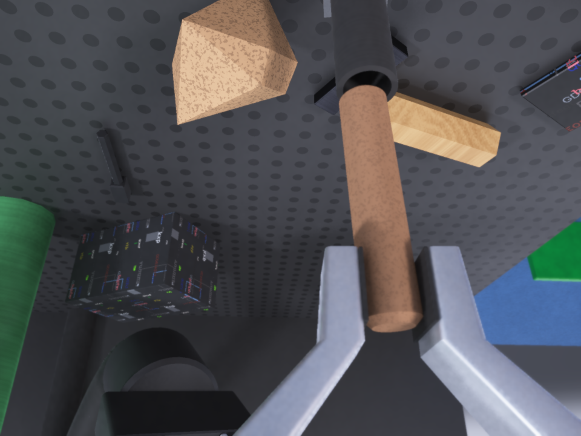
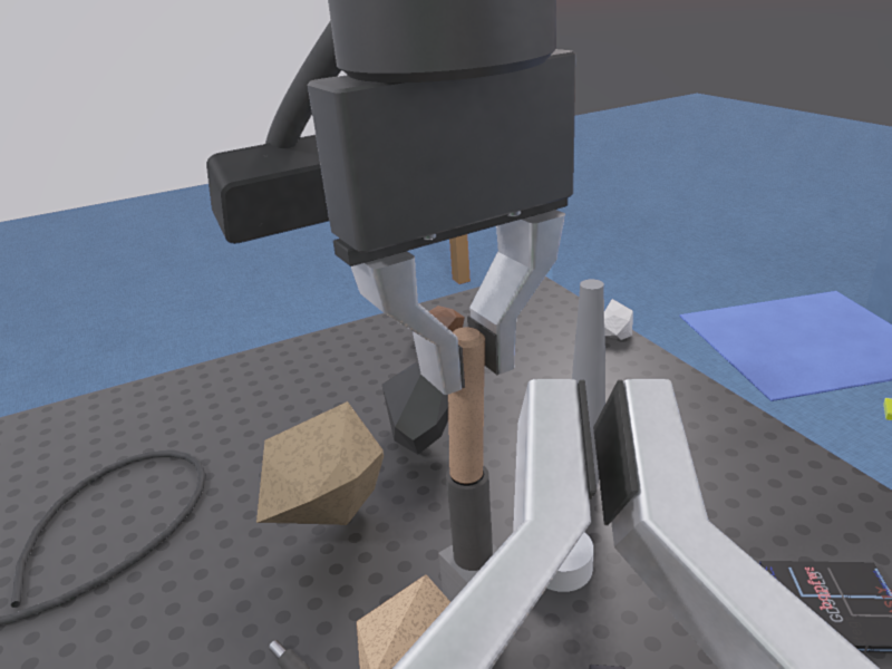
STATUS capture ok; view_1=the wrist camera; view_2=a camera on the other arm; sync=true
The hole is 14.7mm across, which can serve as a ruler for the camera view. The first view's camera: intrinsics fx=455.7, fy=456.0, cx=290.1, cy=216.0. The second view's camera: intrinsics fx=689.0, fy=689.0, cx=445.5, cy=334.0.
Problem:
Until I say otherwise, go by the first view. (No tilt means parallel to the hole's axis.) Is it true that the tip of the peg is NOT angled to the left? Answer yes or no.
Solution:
no
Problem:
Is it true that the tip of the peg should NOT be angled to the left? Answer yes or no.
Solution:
yes
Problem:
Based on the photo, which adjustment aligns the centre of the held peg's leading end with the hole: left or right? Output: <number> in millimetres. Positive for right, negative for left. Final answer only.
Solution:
1.8
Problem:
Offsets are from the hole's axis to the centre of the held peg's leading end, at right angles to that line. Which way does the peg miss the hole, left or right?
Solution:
left
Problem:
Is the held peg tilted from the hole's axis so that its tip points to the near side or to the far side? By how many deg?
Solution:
3° to the near side
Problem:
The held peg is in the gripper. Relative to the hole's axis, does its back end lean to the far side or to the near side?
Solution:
Far side
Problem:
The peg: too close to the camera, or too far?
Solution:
Too far
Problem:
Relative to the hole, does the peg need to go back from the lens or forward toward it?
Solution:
Forward toward the lens, 1.3 mm.
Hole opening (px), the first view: (367, 88)
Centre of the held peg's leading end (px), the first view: (361, 96)
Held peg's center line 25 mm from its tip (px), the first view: (371, 165)
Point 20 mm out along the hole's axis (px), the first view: (372, 141)
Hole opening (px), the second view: (467, 474)
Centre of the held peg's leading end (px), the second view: (466, 475)
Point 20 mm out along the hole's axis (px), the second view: (464, 438)
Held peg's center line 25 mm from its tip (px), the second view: (466, 428)
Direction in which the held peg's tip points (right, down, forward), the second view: [0.02, 0.87, 0.50]
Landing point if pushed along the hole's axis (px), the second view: (466, 478)
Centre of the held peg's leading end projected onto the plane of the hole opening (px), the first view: (361, 92)
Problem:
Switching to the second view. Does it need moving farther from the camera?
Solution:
Yes.
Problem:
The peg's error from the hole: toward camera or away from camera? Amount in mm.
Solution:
Toward camera, 2.1 mm.
